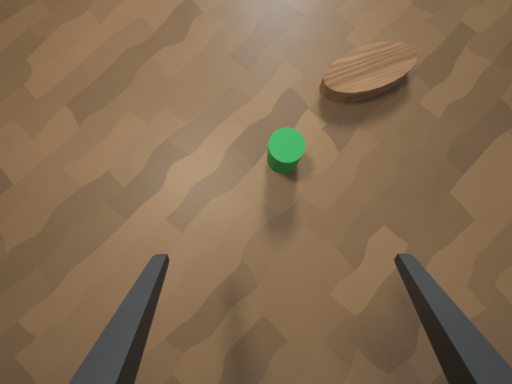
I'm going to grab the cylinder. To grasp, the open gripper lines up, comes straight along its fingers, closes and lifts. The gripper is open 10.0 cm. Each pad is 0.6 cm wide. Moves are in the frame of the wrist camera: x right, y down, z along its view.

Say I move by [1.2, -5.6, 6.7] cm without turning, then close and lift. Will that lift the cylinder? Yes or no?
Yes

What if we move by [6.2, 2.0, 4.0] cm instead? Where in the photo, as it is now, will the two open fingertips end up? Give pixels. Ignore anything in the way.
[293, 272] and [459, 272]

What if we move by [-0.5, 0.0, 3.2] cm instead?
[180, 241] and [353, 241]
